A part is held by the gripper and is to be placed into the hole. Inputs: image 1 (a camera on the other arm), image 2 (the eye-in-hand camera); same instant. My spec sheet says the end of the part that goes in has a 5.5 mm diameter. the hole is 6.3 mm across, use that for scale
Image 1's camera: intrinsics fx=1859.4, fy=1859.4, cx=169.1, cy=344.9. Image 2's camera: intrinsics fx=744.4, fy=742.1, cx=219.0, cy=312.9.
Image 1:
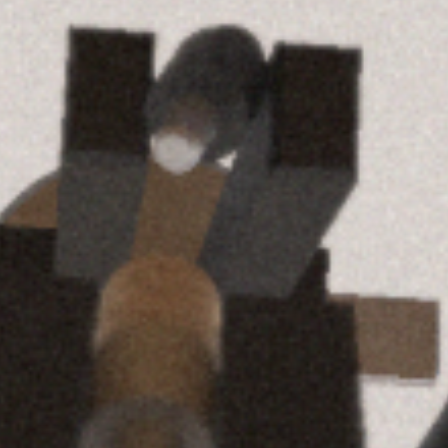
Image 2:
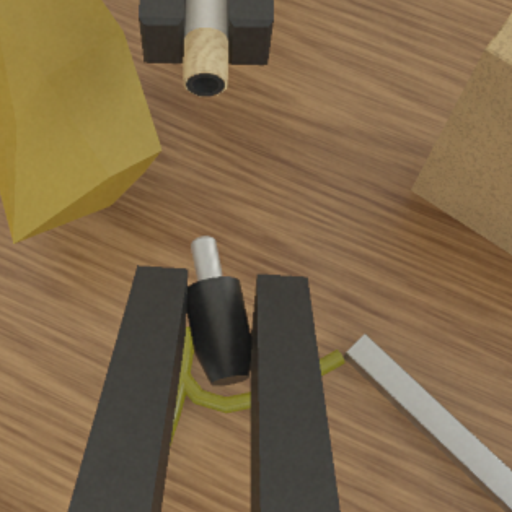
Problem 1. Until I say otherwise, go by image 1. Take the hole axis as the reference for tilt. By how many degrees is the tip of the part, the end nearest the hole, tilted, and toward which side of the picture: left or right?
10.9° to the left

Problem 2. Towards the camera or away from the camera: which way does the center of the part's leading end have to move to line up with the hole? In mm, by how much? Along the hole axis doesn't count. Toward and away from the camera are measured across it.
3 mm towards

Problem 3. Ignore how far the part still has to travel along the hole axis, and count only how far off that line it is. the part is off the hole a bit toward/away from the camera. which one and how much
away, 3 mm
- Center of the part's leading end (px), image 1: [174, 151]
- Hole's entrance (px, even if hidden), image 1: [160, 305]
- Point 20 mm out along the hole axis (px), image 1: [170, 208]
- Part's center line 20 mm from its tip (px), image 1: [213, 87]
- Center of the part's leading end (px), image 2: [202, 239]
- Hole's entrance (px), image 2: [205, 85]
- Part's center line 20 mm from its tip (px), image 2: [219, 328]
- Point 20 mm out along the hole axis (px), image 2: [204, 160]
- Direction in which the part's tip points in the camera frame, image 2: [-0.18, -0.94, 0.29]
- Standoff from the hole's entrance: 41 mm
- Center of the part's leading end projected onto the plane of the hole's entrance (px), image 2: [204, 77]
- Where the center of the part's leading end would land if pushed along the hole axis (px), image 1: [156, 335]
